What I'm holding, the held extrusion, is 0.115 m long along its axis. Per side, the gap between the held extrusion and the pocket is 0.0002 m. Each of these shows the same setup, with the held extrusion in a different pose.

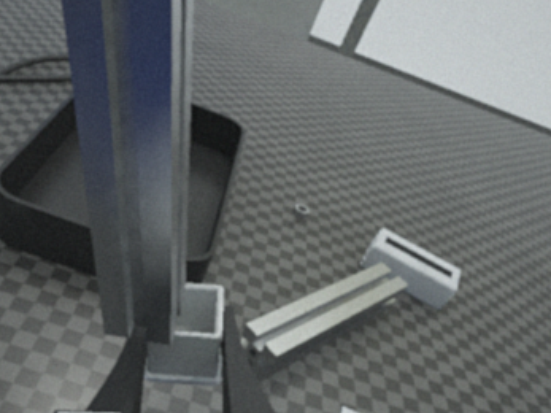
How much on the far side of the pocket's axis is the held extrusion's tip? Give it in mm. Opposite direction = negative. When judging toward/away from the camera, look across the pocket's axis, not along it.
-10.5
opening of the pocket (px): (185, 307)
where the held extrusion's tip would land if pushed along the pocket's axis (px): (146, 331)

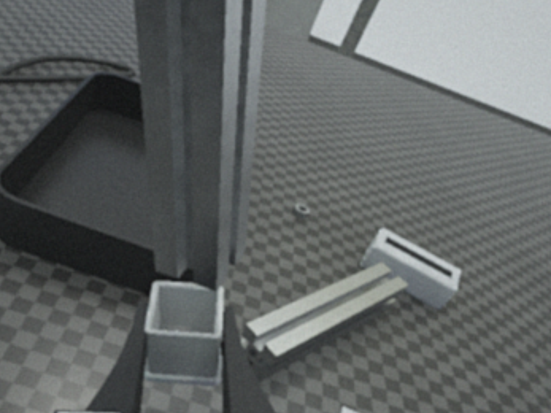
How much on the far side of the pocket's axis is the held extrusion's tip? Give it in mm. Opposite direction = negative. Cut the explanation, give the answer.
-0.2
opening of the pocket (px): (185, 307)
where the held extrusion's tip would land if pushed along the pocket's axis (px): (198, 308)

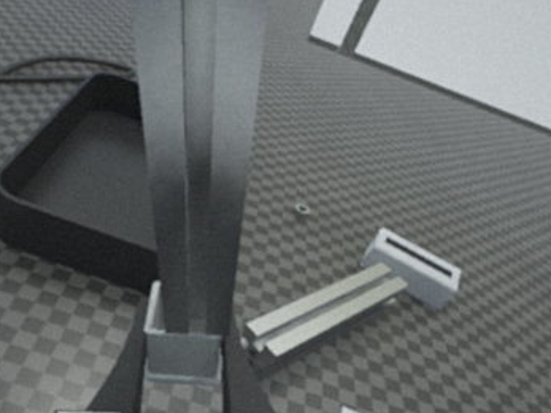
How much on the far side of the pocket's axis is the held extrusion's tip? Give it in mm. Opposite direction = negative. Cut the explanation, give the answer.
-2.4
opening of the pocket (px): (185, 307)
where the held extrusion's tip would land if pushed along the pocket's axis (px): (198, 313)

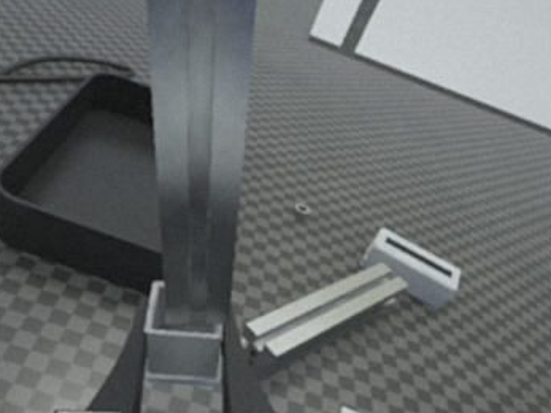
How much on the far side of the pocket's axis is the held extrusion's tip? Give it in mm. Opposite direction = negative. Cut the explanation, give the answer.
2.1
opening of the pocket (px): (185, 307)
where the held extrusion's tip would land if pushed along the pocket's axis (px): (197, 303)

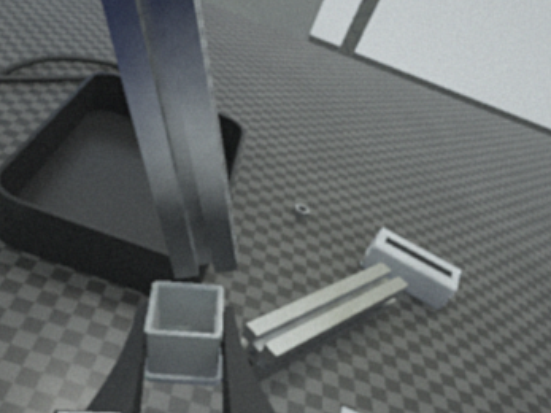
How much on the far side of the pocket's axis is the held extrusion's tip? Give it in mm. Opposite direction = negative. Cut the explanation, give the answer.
12.3
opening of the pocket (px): (185, 307)
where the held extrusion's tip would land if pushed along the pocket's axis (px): (205, 283)

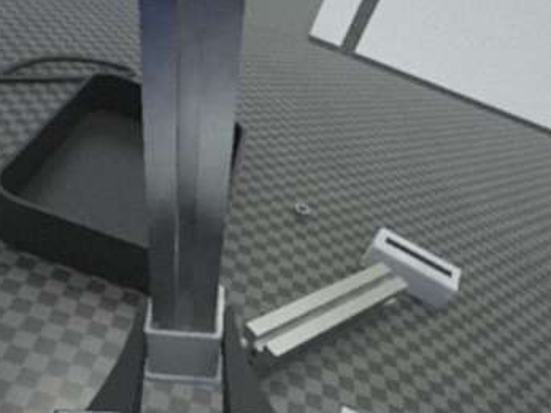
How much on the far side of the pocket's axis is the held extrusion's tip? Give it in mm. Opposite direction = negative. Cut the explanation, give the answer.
0.0
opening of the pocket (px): (185, 307)
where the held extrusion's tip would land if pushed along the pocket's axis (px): (185, 307)

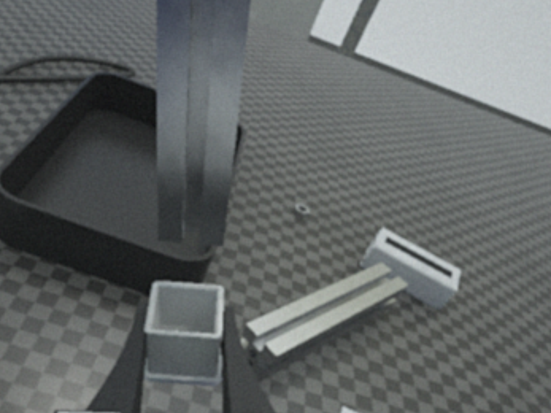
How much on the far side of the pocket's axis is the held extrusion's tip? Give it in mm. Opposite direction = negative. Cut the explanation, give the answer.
14.5
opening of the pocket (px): (185, 307)
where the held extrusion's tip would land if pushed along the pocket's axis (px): (191, 278)

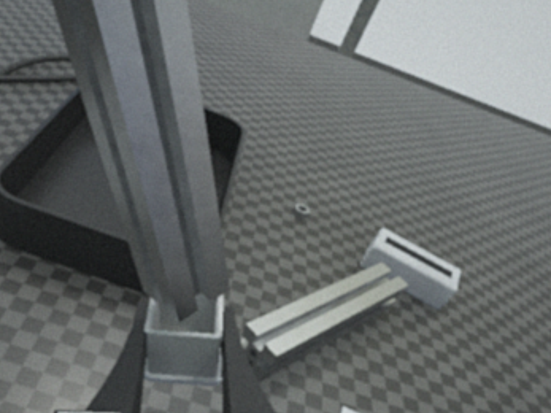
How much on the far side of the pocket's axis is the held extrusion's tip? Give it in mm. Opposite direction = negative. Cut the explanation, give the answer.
-0.2
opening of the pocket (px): (185, 307)
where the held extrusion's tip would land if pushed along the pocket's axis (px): (185, 307)
